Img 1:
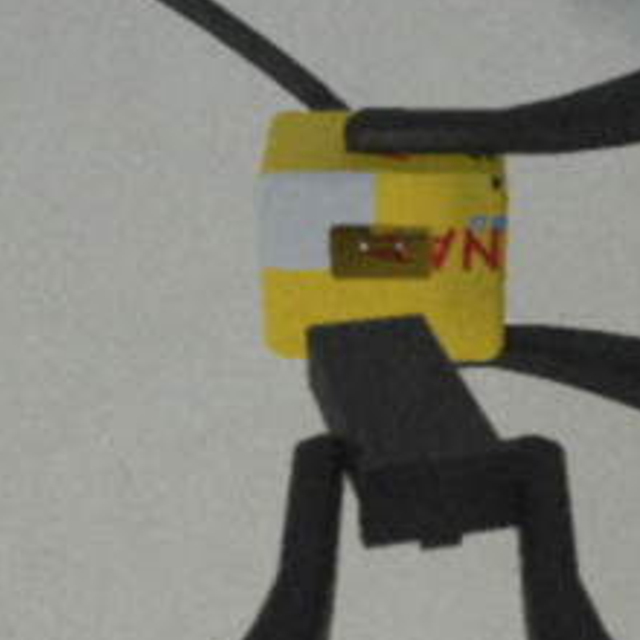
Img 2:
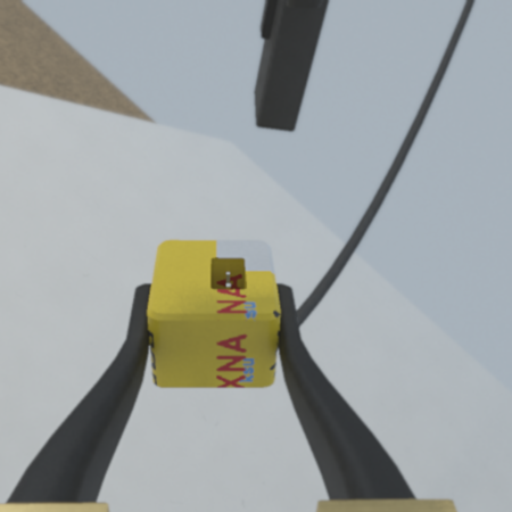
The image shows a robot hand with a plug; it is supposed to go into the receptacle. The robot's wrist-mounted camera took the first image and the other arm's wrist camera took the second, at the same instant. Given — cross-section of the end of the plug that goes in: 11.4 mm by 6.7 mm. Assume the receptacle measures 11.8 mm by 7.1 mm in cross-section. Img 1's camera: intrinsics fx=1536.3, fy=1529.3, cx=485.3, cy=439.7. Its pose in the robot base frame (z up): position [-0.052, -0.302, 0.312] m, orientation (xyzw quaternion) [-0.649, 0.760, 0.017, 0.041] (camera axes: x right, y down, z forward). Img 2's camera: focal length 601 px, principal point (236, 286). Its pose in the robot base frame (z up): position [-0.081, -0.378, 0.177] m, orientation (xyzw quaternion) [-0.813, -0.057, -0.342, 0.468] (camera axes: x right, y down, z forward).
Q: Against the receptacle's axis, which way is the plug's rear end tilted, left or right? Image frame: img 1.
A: Right
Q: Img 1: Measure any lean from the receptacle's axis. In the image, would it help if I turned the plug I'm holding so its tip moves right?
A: Yes
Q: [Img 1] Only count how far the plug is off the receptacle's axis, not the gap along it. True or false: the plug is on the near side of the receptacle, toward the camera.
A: True
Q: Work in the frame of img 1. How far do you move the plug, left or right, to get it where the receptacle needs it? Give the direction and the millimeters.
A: 1 mm right
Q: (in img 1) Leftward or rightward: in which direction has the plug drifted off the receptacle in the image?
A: Leftward
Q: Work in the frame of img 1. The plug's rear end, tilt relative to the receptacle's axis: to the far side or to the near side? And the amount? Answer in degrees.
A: 8 deg to the near side
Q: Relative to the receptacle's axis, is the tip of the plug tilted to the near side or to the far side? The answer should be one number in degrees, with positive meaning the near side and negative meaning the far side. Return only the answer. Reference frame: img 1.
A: -8
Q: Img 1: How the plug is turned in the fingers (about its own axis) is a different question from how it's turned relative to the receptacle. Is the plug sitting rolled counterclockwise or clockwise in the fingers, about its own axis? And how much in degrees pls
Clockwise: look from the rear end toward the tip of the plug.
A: 1 deg counterclockwise
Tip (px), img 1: (365, 350)
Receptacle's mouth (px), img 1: (381, 252)
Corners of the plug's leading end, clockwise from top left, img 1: (304, 324), (424, 311), (424, 375), (307, 388)
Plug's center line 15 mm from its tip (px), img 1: (402, 420)
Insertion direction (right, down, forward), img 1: [-0.03, -0.58, 0.82]
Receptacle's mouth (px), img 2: (228, 272)
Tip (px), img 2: (273, 111)
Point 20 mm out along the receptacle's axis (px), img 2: (230, 181)
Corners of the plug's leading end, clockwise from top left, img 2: (253, 91), (290, 96), (295, 133), (255, 128)
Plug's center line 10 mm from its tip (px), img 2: (286, 57)
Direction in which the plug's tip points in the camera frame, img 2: [-0.15, 0.65, 0.74]
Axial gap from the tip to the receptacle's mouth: 33 mm
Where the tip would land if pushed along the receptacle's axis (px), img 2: (264, 271)
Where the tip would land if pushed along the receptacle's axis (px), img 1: (376, 195)
